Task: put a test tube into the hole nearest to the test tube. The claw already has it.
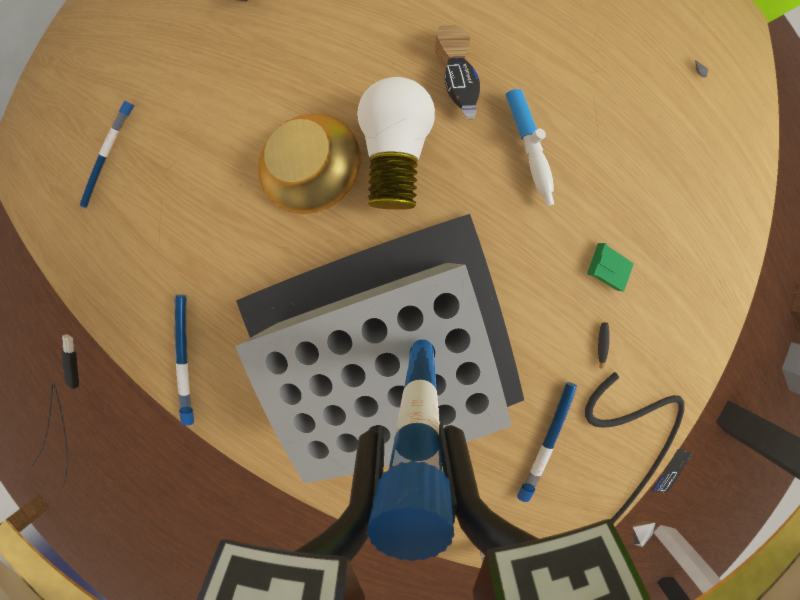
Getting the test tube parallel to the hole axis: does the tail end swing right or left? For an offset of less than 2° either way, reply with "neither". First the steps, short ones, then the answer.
Leading end at (422, 349)
50 mm back along its center line: (419, 397)
If it were straight, that would be at (433, 401)
The difference has a component of 12.8 px left
At about 3.8 px/mm, that's 12.8 / 3.8 = 3.4 mm
Its tail end leans asin(3.4 / 50) = 4° that way, so its leading end points right
Answer: Right

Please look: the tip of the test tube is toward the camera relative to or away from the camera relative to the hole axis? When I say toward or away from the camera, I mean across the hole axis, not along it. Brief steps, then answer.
Leading end at (422, 349), hole at (422, 353)
Gap along the axis ≈ 0.5 mm
Pushed straight in, it lands at (422, 349)
Its miss has a component of 4.0 px toward the camera
Scale that way ≈ 2.3 px/mm
Offset = 4.0 / 2.3 = 1.7 mm
Answer: Toward

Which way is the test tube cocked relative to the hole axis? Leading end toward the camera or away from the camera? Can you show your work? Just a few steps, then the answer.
Leading end at (422, 349)
50 mm back along its center line: (419, 397)
If it were straight, that would be at (433, 401)
The difference has a component of 6.6 px toward the camera
At about 3.37 px/mm, that's 6.6 / 3.37 = 2.0 mm
Its tail end leans asin(2.0 / 50) = 2° that way, so its leading end points away from the camera
Answer: Away
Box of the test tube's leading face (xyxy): [412, 339, 432, 358]
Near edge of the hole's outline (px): (419, 341)
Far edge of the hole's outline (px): (425, 365)
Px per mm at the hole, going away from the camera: 2.3
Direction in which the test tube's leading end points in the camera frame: [0.09, -0.10, 0.99]
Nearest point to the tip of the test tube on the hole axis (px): (422, 353)
